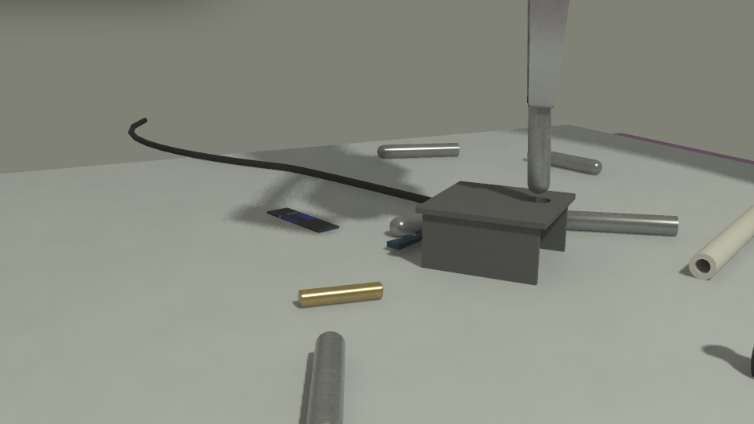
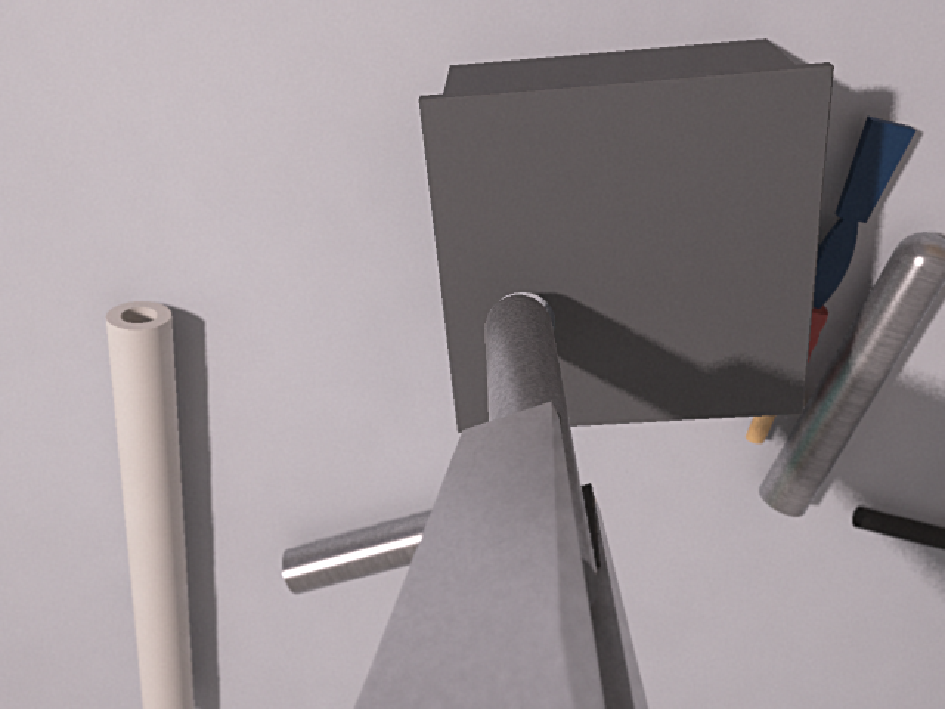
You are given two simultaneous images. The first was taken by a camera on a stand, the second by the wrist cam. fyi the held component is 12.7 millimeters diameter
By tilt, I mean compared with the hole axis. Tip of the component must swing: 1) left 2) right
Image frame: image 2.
2
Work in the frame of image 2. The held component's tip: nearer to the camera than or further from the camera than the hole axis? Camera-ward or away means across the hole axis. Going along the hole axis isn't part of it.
nearer
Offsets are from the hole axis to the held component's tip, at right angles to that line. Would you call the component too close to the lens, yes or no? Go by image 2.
Yes
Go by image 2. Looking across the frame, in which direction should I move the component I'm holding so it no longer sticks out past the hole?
To the right.
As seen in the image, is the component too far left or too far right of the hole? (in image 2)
Too far left
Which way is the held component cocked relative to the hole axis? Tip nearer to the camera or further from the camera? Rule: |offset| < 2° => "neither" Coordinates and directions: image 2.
neither
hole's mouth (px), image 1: [538, 200]
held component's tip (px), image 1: [538, 193]
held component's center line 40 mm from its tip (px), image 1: [539, 123]
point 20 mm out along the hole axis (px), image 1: [540, 165]
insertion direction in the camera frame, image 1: [-0.01, 0.96, 0.26]
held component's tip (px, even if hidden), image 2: [516, 313]
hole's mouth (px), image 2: [522, 322]
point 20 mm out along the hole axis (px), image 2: [523, 373]
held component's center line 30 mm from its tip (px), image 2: [525, 393]
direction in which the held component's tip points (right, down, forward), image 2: [-0.01, -0.48, 0.88]
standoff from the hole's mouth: 5 mm
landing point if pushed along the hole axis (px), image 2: [516, 302]
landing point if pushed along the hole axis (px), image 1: [538, 201]
